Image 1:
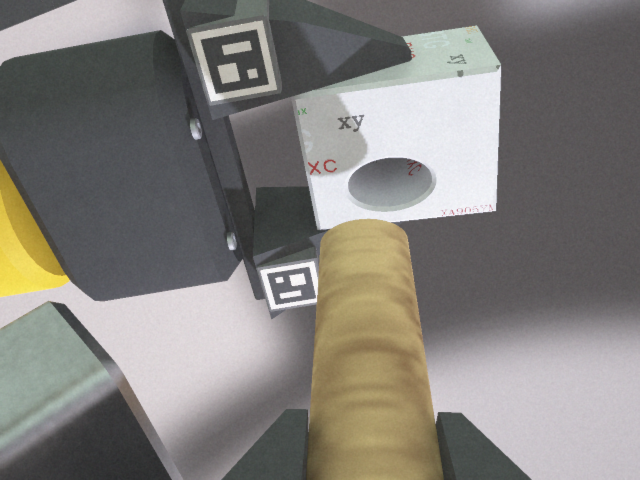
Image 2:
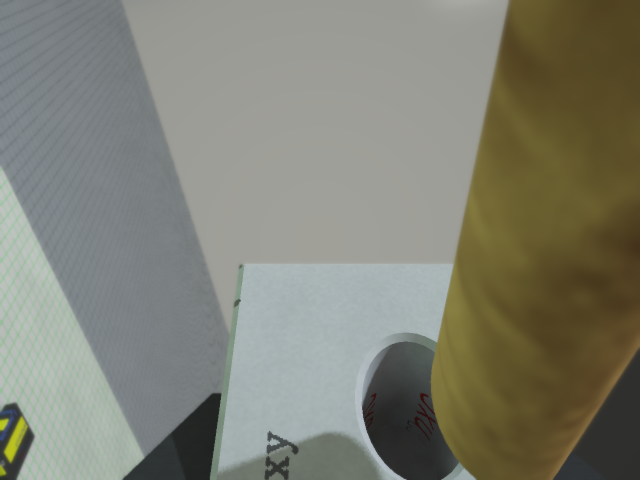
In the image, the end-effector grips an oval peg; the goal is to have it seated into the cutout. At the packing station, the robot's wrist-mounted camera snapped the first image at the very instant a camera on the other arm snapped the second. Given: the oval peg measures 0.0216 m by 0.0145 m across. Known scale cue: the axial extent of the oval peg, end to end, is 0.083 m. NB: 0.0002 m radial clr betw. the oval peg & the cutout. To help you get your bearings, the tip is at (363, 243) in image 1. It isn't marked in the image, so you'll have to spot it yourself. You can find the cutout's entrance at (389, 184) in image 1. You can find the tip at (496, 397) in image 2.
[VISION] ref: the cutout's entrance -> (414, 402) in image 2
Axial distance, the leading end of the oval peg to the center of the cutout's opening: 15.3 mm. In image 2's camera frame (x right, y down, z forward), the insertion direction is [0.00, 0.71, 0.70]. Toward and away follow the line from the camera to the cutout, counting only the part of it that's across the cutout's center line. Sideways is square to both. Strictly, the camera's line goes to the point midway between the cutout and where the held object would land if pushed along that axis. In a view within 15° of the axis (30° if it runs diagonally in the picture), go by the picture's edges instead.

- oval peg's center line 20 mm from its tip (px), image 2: (541, 279)
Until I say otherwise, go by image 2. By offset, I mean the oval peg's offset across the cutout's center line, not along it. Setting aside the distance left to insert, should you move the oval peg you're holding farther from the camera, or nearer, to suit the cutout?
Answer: Farther
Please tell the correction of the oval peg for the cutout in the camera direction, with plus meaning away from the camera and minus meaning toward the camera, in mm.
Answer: +4.6 mm
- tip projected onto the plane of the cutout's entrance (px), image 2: (470, 457)
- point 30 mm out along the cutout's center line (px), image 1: (398, 257)
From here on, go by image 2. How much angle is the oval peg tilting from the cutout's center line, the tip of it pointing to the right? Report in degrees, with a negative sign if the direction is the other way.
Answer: +1
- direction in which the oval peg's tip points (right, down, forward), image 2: [0.02, 0.71, 0.70]
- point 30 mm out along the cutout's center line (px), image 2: (449, 255)
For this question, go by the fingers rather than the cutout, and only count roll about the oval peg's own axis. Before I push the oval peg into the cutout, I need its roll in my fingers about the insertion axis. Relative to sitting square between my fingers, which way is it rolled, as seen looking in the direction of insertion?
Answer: Counterclockwise
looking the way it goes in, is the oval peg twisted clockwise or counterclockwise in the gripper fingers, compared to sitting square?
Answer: counterclockwise
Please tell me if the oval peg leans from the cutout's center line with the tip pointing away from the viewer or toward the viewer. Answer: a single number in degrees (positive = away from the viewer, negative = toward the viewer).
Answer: +1
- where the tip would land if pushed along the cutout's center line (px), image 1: (362, 208)
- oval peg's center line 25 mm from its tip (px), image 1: (366, 313)
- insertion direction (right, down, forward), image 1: [0.03, -0.61, 0.79]
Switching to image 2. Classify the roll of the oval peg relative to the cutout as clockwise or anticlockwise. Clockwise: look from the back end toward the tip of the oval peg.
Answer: clockwise
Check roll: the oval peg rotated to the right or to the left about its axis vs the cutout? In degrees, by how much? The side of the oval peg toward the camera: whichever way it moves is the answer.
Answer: 2 degrees left
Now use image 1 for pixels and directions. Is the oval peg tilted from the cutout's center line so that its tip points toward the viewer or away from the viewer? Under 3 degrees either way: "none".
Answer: none
